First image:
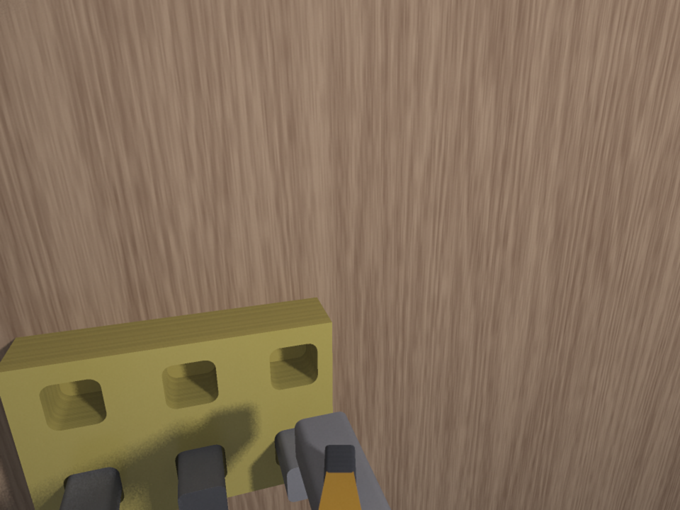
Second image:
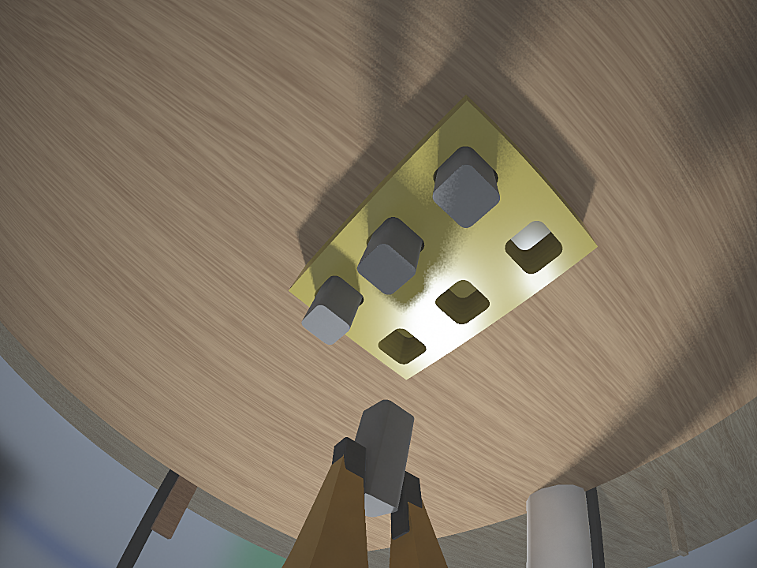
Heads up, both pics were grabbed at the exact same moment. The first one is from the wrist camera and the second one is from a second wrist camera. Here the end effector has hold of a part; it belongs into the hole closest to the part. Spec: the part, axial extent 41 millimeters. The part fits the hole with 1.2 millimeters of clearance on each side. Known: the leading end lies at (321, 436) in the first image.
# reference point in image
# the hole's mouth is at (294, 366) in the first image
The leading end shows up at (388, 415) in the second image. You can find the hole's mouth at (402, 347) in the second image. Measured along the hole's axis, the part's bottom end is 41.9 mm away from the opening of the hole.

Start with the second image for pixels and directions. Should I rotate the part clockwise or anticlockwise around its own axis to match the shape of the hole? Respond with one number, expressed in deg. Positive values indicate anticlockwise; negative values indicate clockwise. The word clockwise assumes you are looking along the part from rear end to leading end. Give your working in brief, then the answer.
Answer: Across its leading end, its midline runs from (372, 405) to (403, 425)
Matched to the hole, that would run from (372, 405) to (403, 425)
So it's rolled about 0°
Answer: 0
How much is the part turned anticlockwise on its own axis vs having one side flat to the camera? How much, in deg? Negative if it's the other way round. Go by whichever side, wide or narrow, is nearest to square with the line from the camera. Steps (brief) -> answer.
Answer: Across its leading end, its midline runs from (372, 405) to (403, 425)
Square to the camera, that would run from (368, 411) to (408, 420)
So it's rolled about 34° clockwise
Answer: -34
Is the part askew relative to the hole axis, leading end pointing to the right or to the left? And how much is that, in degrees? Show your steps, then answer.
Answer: Leading end at (388, 415)
30 mm back along its center line: (373, 478)
If it were straight, that would be at (373, 478)
The difference has a component of 0.1 px to the left
At about 2.75 px/mm, that's 0.1 / 2.75 = 0.0 mm
Its rear end leans asin(0.0 / 30) = 0° that way
Answer: 0°
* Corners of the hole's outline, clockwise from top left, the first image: (268, 349), (317, 342), (318, 382), (271, 391)
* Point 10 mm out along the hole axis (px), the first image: (299, 381)
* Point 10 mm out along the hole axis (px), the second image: (398, 361)
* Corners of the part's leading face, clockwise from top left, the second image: (359, 412), (386, 397), (417, 418), (390, 432)
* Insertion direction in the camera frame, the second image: [0.20, -0.55, 0.81]
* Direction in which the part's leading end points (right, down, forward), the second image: [0.20, -0.55, 0.81]
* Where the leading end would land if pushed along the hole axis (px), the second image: (403, 347)
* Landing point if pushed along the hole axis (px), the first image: (293, 365)
